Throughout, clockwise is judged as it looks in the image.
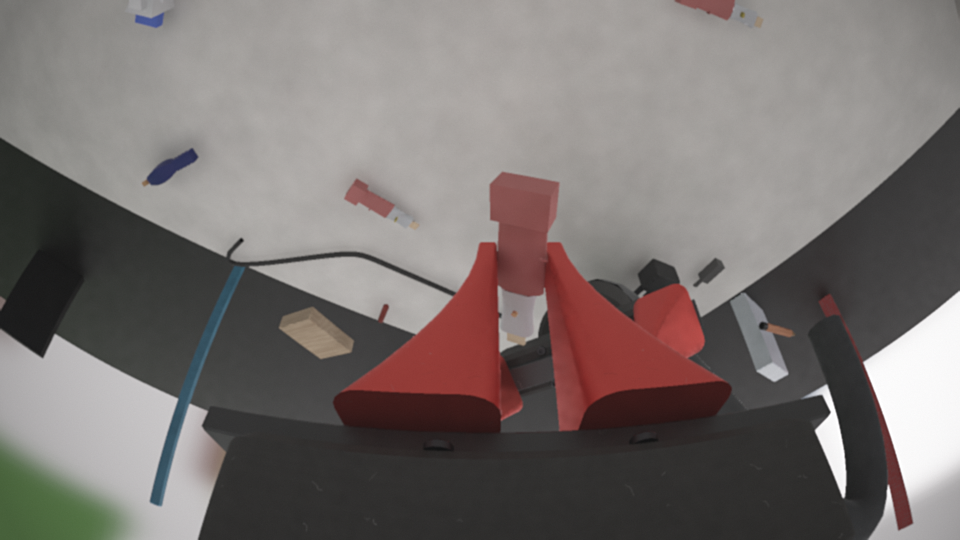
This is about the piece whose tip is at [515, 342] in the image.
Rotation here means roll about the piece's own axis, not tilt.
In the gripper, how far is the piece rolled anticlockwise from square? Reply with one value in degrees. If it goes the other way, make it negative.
-23
